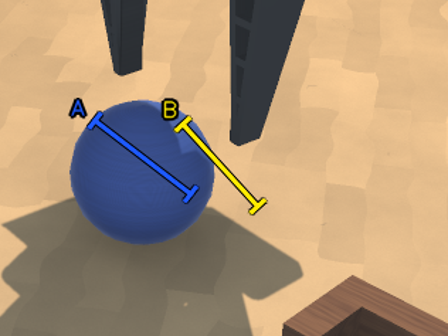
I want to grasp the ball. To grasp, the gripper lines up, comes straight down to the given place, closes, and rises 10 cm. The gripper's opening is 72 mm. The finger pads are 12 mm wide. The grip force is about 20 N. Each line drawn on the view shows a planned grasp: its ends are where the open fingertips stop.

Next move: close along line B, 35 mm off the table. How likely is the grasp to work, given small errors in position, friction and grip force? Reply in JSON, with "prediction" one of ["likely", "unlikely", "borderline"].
{"prediction": "unlikely"}
